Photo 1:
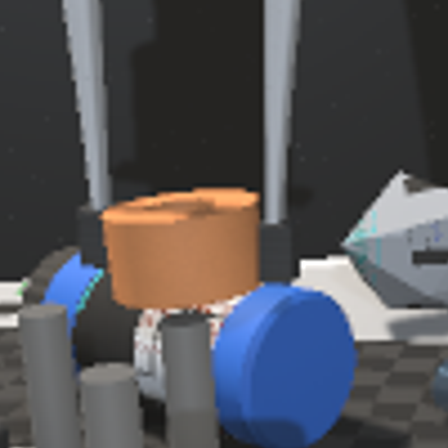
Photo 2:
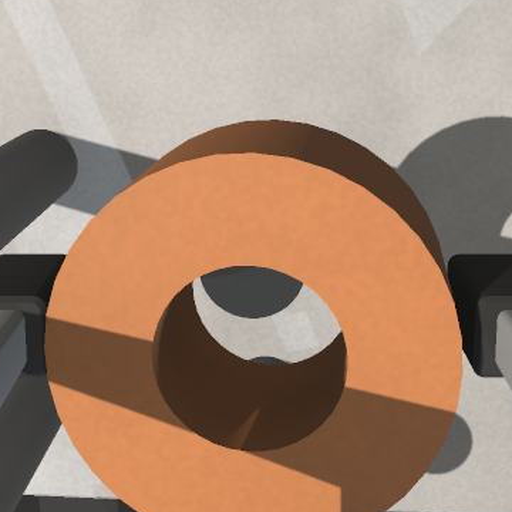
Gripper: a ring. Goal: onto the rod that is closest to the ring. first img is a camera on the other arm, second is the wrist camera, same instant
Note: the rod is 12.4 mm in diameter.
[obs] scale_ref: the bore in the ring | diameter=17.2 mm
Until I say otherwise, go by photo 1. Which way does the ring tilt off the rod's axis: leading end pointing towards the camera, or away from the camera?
towards
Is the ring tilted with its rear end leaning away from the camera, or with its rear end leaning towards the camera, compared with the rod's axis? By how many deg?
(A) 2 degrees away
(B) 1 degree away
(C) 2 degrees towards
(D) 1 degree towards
A
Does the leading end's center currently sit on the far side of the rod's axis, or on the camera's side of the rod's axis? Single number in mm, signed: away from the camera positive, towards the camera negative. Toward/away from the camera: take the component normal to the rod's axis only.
-1.1
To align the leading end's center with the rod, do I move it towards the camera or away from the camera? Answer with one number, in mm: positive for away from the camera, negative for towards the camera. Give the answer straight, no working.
1.1
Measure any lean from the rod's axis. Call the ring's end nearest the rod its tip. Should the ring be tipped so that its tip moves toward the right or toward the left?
Its tip should move toward the left.
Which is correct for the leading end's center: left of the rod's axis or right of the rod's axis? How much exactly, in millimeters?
right, 2.4 mm
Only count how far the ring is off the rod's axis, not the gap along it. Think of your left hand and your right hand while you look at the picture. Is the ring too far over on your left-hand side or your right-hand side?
It's too far over on the right-hand side.
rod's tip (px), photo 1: (183, 319)
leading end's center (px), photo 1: (191, 288)
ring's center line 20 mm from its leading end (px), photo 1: (180, 206)
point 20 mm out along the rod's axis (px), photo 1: (177, 239)
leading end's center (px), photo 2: (272, 289)
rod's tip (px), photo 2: (252, 267)
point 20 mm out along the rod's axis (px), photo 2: (239, 328)
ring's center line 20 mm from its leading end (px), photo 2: (249, 359)
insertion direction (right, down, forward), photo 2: [0.05, -0.21, 0.98]
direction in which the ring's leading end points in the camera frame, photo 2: [0.11, -0.20, 0.97]
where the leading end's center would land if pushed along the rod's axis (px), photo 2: (274, 267)
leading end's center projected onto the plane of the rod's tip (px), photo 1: (193, 319)
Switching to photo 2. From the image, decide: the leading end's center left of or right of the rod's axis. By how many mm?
right, 2.6 mm
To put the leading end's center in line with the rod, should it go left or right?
left
